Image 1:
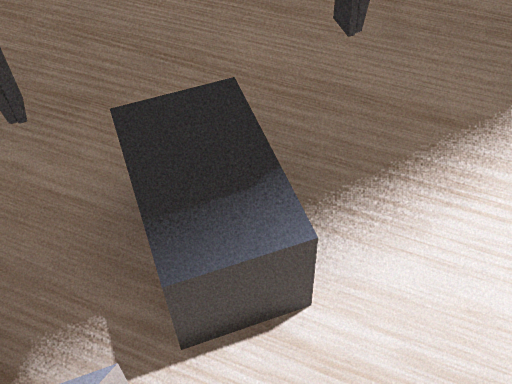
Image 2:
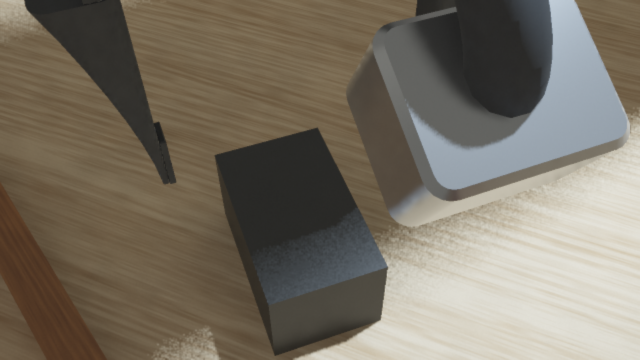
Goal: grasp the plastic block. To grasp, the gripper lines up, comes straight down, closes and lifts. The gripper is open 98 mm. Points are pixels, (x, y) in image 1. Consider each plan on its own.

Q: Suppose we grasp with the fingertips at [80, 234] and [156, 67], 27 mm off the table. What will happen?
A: It slips out as the fingers close.

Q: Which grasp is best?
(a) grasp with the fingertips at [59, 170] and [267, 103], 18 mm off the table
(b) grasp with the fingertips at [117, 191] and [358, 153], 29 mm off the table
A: (b)

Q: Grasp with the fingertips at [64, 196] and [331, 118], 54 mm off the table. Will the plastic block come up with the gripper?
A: No.
